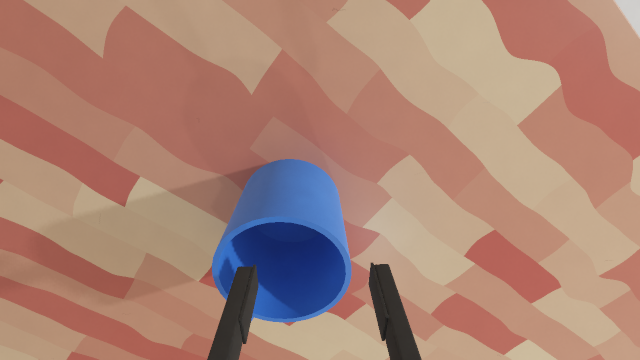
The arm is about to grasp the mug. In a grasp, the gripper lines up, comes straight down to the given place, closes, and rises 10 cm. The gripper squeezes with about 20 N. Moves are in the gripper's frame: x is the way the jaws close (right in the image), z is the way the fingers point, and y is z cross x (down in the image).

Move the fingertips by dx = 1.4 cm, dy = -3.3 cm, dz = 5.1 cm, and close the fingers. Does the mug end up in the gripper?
No.

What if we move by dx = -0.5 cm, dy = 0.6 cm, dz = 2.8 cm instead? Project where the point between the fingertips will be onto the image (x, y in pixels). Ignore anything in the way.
(306, 248)

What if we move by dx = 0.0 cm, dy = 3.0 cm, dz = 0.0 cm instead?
(314, 314)

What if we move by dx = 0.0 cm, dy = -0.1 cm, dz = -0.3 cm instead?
(313, 275)

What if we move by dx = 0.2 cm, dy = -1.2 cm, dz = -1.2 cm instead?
(318, 273)

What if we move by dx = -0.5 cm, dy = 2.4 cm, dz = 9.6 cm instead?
(307, 212)

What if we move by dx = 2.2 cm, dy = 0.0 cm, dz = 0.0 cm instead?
(355, 273)

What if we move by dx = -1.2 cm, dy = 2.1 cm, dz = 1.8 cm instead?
(294, 279)

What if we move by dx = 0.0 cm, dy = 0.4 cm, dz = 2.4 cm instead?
(313, 250)
